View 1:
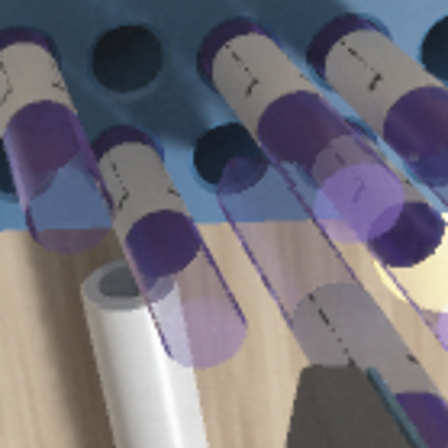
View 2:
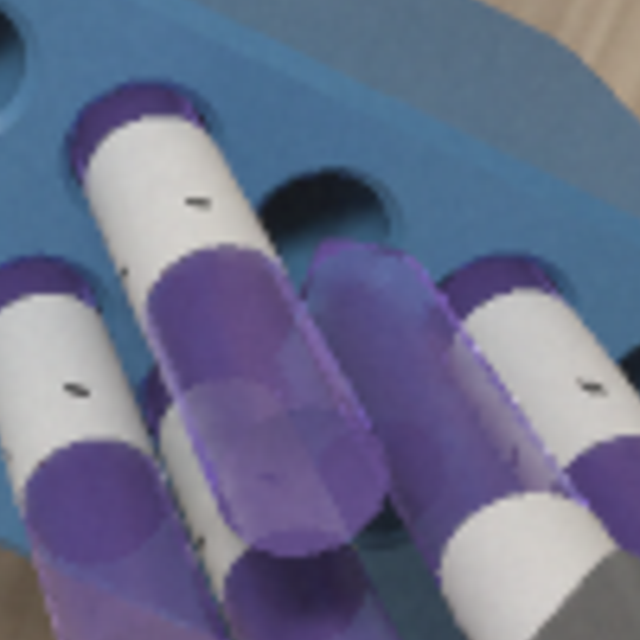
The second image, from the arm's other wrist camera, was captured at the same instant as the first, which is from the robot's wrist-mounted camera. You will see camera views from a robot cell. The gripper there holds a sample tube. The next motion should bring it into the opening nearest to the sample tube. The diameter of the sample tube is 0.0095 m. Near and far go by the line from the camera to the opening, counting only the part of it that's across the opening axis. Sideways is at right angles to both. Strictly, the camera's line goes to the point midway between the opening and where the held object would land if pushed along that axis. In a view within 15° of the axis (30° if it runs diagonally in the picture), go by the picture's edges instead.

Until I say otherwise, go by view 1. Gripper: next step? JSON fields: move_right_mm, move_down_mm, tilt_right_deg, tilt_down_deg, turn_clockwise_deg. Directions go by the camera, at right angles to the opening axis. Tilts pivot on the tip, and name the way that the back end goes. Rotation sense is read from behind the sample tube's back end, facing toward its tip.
{"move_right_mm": -0.1, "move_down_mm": -0.1, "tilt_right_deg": 0, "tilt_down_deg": 0, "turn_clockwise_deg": 0}
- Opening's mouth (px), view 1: [230, 157]
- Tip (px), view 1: [234, 164]
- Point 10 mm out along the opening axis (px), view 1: [250, 188]
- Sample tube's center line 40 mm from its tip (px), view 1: [331, 315]
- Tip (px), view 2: [331, 253]
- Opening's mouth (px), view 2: [323, 241]
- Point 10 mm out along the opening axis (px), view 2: [361, 304]
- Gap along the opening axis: 2.2 mm
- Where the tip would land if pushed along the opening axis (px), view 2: [323, 240]
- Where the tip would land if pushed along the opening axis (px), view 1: [230, 158]
